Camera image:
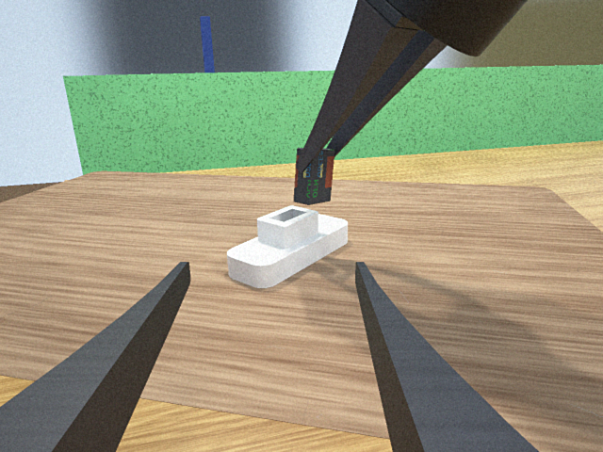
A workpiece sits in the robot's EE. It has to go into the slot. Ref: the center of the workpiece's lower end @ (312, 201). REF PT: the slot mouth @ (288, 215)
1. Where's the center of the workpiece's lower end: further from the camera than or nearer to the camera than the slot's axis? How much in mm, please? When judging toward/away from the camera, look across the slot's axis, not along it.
Can't tell exactly from this view: somewhere between 4.0 mm nearer and 6.0 mm further. A closer look or another angle would help.
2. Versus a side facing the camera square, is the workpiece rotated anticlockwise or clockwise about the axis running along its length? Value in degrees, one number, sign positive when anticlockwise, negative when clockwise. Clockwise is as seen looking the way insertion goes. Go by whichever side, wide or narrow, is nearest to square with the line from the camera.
-36
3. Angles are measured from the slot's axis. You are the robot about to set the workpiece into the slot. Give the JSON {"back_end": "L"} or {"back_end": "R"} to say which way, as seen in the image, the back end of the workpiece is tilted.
{"back_end": "R"}
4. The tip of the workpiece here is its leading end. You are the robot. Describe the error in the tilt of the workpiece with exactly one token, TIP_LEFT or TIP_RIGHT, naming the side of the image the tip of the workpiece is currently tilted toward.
TIP_LEFT
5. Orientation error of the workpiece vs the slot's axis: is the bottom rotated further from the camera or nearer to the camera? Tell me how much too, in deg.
6 degrees nearer
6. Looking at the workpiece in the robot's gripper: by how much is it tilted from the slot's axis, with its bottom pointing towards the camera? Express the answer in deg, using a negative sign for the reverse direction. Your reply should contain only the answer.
6
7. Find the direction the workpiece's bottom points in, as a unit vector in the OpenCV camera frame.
[-0.07, 0.96, 0.26]
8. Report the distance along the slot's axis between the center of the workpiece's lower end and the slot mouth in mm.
11.0 mm
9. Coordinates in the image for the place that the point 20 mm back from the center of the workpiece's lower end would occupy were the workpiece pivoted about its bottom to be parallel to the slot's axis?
(311, 175)
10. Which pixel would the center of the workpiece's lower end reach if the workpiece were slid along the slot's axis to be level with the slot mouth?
(312, 215)
